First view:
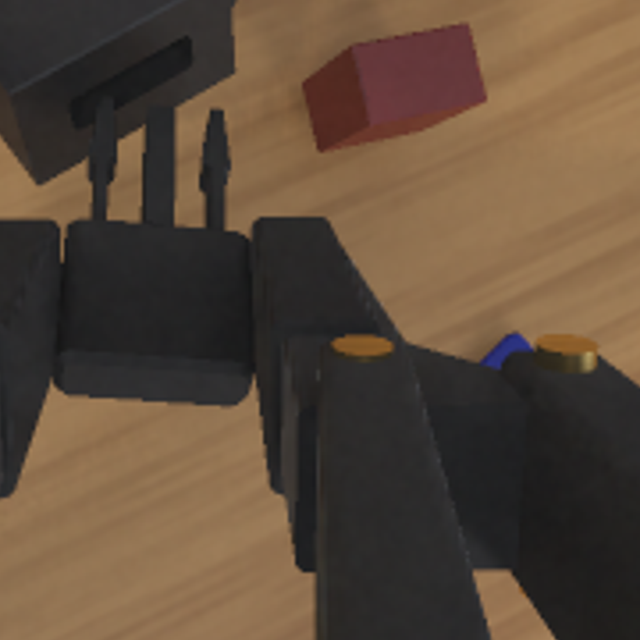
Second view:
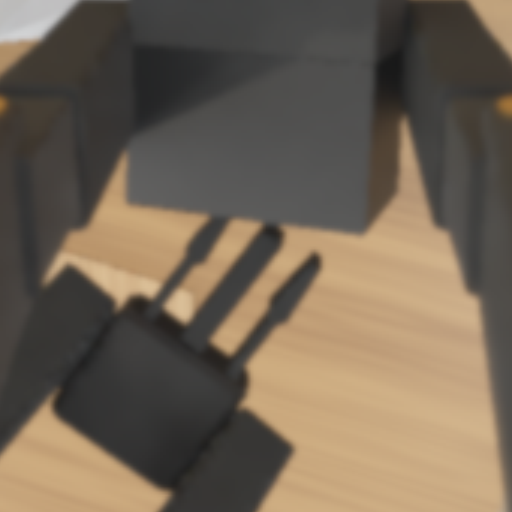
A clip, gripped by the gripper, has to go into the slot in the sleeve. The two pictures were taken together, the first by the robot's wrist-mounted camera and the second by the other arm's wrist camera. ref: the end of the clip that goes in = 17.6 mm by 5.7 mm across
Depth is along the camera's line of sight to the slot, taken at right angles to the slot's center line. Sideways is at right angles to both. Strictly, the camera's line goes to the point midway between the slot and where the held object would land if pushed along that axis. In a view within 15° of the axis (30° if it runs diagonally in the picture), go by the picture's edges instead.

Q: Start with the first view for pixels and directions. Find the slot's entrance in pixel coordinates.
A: (132, 83)
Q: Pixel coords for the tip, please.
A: (159, 118)
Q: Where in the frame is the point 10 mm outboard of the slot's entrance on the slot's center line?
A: (175, 134)
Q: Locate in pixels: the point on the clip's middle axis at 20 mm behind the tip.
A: (157, 240)
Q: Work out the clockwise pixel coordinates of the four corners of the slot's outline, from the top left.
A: (67, 102), (190, 32), (194, 65), (75, 133)
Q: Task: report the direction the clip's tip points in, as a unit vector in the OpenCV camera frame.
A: [-0.02, -0.79, 0.62]
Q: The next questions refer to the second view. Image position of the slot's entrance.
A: (267, 200)
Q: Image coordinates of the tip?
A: (276, 230)
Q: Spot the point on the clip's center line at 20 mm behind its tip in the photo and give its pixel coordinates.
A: (192, 338)
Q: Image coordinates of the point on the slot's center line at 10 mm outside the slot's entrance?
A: (264, 271)
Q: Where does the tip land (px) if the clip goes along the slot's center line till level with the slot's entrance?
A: (277, 195)
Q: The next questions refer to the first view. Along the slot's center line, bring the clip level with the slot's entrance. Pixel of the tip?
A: (138, 94)
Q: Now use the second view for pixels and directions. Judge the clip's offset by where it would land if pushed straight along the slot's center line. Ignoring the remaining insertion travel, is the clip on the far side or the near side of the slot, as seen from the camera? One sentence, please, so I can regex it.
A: It is on the far side.
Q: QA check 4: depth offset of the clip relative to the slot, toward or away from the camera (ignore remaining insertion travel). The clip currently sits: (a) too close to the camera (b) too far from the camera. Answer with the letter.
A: b
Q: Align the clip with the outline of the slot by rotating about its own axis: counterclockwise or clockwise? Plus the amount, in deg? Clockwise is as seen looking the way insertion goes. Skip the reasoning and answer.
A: 14° counterclockwise
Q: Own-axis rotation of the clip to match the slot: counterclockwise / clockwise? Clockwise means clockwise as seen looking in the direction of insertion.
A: counterclockwise
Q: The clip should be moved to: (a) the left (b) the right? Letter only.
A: a
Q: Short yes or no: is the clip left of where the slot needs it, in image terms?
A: No
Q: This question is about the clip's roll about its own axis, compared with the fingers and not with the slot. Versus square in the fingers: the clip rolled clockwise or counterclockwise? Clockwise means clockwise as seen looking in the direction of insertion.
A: clockwise
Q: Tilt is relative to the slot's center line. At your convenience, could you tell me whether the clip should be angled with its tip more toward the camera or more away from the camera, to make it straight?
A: Away
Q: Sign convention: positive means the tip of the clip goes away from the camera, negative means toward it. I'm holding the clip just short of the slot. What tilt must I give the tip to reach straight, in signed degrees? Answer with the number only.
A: 3
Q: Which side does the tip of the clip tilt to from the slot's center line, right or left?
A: right
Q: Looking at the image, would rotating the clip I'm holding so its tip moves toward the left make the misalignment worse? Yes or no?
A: No
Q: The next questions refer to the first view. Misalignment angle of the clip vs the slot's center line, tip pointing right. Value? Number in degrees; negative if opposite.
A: 29
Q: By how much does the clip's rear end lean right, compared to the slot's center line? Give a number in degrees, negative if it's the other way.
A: -29
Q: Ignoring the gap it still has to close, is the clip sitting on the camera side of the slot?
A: No
